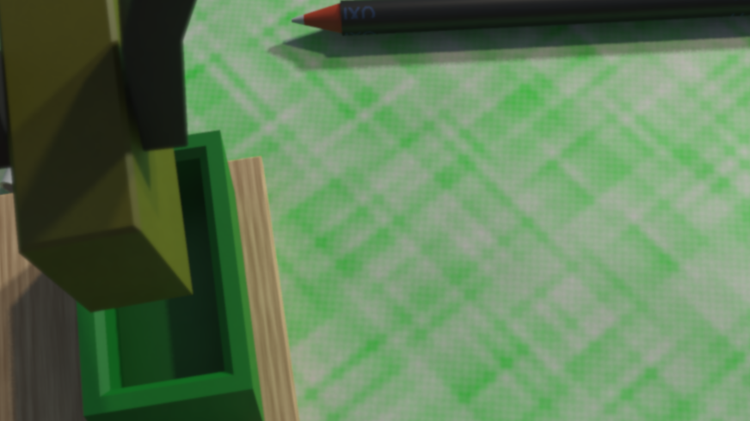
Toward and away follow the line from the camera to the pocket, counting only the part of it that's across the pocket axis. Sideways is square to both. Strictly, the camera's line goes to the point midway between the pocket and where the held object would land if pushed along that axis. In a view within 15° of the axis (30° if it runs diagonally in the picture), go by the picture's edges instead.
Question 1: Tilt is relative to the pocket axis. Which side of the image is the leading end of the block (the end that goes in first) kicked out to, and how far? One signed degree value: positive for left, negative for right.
-6°
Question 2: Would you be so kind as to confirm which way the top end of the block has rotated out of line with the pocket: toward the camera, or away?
Toward
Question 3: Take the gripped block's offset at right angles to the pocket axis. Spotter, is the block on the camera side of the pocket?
No
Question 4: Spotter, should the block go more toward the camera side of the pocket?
Yes
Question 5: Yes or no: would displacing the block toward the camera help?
Yes
